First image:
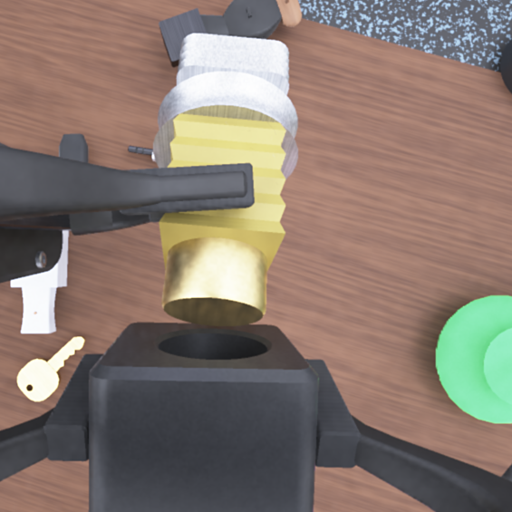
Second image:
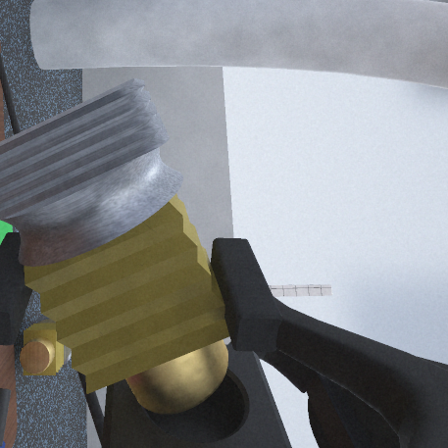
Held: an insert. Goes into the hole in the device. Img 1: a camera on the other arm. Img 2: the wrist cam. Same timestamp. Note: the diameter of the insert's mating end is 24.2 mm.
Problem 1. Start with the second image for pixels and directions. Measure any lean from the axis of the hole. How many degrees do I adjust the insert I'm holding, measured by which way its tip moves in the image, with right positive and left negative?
-27.3°
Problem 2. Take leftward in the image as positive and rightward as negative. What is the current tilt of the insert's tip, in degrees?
-27.3°
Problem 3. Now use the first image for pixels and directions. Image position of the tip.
[213, 313]
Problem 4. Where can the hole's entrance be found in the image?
[212, 341]
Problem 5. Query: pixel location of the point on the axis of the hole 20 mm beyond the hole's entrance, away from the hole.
[214, 253]
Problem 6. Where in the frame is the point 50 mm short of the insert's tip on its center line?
[225, 141]
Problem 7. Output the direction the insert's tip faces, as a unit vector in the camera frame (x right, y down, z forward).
[-0.08, 0.91, -0.40]
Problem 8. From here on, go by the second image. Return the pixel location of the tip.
[182, 372]
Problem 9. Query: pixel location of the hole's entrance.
[193, 393]
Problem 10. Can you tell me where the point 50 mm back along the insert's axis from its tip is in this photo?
[88, 188]
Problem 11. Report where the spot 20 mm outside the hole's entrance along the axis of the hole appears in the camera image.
[199, 321]
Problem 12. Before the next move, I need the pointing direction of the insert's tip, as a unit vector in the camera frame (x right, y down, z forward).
[0.43, 0.89, 0.18]
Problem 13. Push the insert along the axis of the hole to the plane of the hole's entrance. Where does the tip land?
[180, 393]
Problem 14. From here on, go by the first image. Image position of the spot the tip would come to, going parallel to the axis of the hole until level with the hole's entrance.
[212, 338]
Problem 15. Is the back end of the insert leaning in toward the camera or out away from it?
away
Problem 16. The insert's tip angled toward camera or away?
toward
